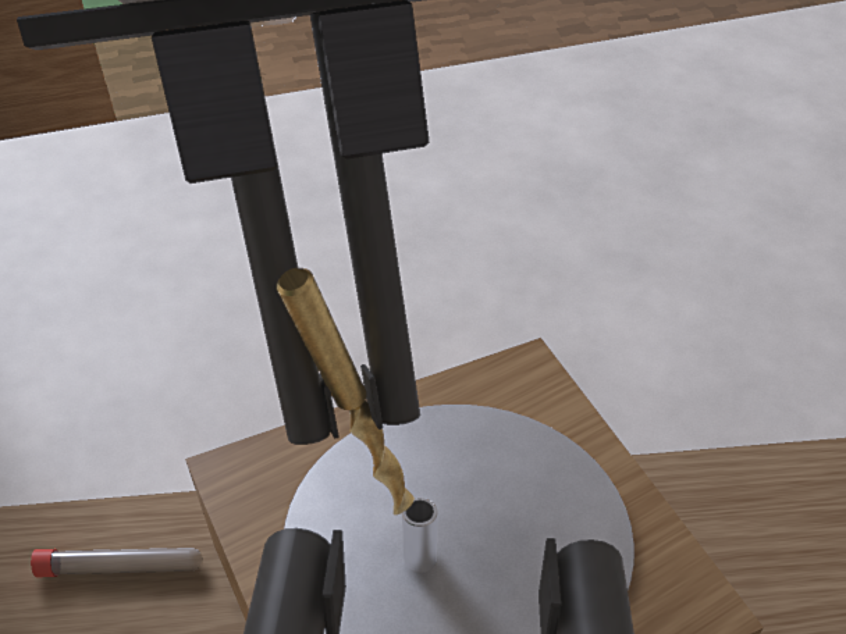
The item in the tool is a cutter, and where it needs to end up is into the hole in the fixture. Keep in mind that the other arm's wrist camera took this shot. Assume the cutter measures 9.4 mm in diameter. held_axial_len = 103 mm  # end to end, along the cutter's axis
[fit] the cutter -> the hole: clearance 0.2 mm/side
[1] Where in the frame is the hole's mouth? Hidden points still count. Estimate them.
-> [419, 511]
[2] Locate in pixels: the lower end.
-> [403, 505]
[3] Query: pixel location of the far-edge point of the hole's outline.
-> [419, 500]
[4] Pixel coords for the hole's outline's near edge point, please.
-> [420, 522]
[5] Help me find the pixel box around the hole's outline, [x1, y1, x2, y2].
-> [405, 500, 433, 522]
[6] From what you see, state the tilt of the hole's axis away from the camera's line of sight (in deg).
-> 36 deg
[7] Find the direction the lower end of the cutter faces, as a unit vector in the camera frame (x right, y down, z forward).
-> [0.21, 0.51, 0.83]
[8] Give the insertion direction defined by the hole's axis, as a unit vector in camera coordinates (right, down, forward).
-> [-0.02, 0.57, 0.82]
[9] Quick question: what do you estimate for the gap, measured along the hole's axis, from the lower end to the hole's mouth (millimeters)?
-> 9 mm
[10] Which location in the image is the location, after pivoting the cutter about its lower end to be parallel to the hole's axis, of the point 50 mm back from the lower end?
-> [399, 402]
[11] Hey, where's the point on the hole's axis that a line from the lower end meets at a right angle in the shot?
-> [419, 495]
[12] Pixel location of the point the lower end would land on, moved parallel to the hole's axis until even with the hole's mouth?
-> [404, 520]
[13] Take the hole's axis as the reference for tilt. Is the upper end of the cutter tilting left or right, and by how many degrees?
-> Left, 14 degrees
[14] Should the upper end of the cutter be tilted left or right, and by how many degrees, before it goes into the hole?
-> Right, 14 degrees
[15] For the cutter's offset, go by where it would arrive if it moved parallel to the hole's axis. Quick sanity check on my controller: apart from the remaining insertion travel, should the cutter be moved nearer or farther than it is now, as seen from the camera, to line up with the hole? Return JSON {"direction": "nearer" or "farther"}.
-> {"direction": "farther"}
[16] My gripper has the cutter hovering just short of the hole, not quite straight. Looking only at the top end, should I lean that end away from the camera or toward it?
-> Away from the camera.
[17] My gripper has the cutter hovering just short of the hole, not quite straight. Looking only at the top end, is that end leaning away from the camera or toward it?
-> Toward the camera.
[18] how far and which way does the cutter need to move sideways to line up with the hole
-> 5 mm right
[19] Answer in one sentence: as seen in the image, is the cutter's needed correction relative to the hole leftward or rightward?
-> Its needed correction is rightward.
